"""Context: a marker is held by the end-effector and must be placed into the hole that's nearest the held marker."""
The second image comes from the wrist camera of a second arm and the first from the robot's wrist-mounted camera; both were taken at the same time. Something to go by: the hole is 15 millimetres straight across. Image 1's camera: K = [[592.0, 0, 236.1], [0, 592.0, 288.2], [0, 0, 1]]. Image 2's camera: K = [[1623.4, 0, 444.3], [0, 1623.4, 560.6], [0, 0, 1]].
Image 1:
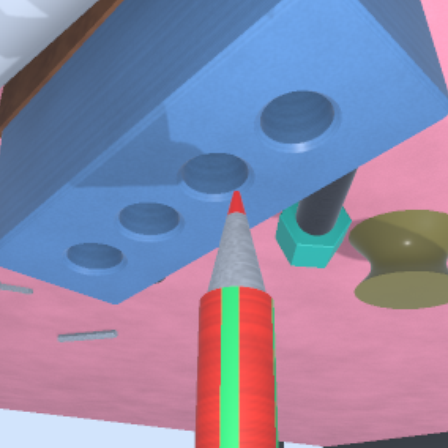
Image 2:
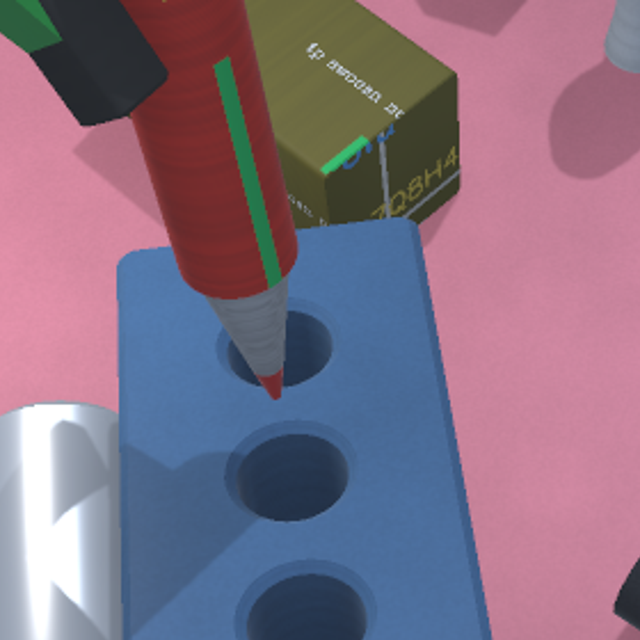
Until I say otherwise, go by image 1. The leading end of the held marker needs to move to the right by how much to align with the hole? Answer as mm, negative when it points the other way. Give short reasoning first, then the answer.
Leading end at (236, 192), hole at (215, 178)
Gap along the axis ≈ 7.7 mm
Pushed straight in, it lands at (234, 163)
Its miss has a component of 19.7 px to the right
Scale that way ≈ 4.51 px/mm
Offset = 19.7 / 4.51 = 4.4 mm
Answer: -4.4
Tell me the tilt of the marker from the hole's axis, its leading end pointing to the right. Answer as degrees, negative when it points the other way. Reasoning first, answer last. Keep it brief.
Leading end at (236, 192)
50 mm back along its center line: (236, 427)
If it were straight, that would be at (253, 426)
The difference has a component of 17.0 px to the left
At about 5.76 px/mm, that's 17.0 / 5.76 = 3.0 mm
Its rear end leans asin(3.0 / 50) = 3° that way, so its leading end points to the right
Answer: 3
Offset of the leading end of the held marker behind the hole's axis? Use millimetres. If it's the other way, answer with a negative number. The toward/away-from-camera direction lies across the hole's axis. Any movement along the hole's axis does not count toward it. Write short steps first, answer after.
Image 1: leading end at (236, 192), hole at (215, 178)
Image 2: leading end at (275, 395), hole at (291, 470)
Let g be the gap along the axis, d the offset away from image 1's camera, and s the offset to the right in image 1
s ≈ 4.4 mm
In image 1 it looks 3.1 mm out along the axis: 0.79 g + 0.61 d - 0.01 s = 3.1
In image 2 it looks 9.9 mm out along the axis: 0.65 g - 0.56 d + 0.52 s = 9.9
Solving: g = 7.6 mm, d = -4.7 mm
Answer: -4.7
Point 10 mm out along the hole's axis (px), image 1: (217, 215)
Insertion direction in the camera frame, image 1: [-0.06, -0.89, 0.46]
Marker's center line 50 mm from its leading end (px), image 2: (195, 93)
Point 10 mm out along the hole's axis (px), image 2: (281, 420)
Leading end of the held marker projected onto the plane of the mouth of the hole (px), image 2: (283, 434)
